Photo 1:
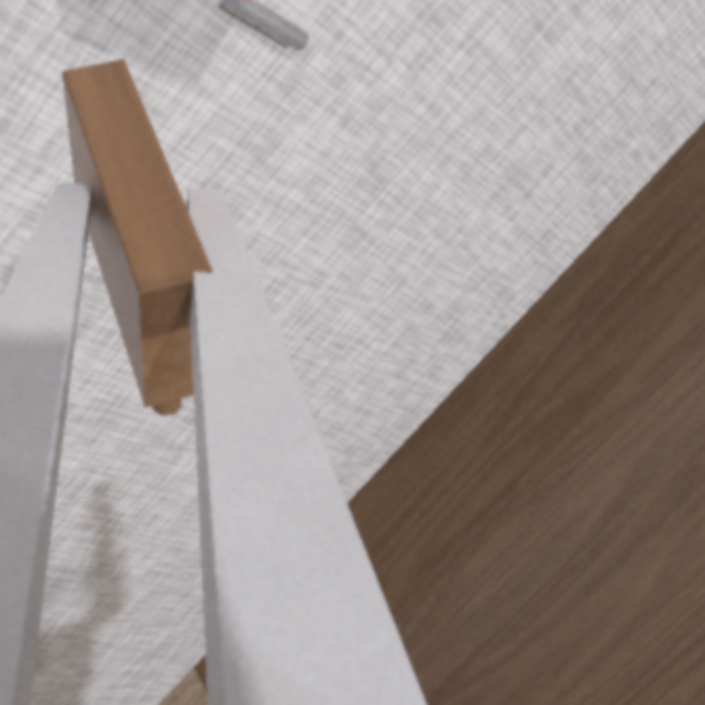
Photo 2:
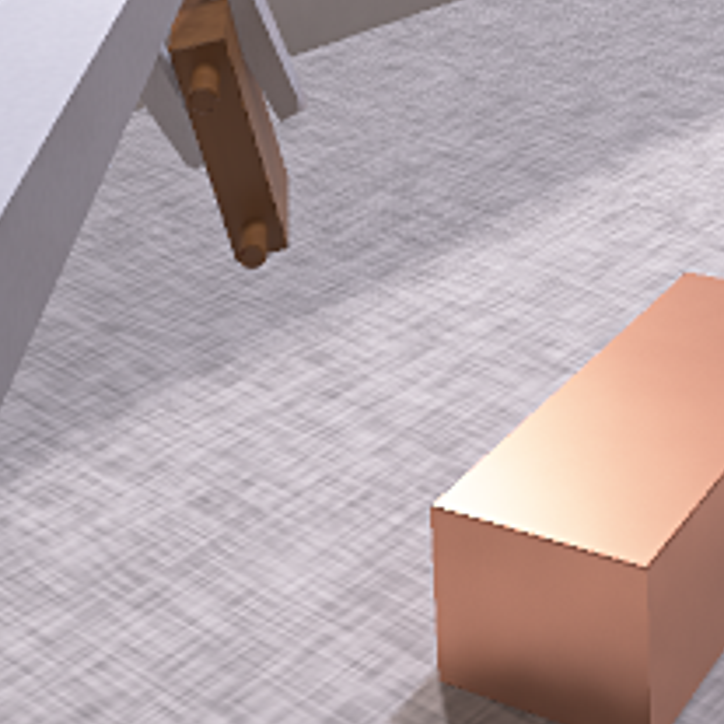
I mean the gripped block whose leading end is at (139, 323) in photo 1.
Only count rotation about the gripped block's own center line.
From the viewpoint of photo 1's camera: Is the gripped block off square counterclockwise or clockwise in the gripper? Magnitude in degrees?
Counterclockwise, 17°
